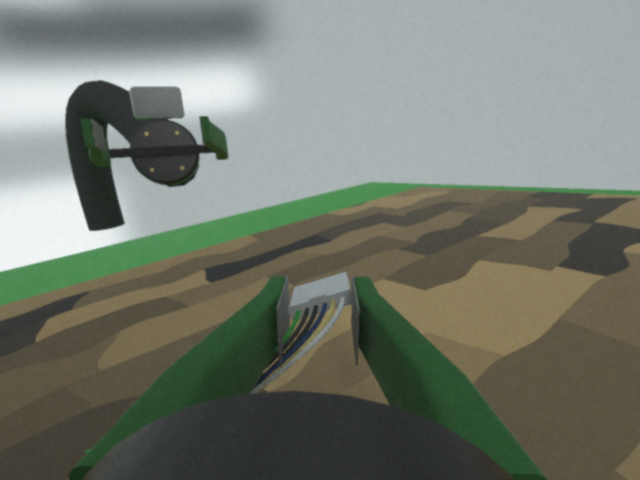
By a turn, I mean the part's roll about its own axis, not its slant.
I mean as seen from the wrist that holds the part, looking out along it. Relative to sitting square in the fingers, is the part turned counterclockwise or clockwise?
Counterclockwise
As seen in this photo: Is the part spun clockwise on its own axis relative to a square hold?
No
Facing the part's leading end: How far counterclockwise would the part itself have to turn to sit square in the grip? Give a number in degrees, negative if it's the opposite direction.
18
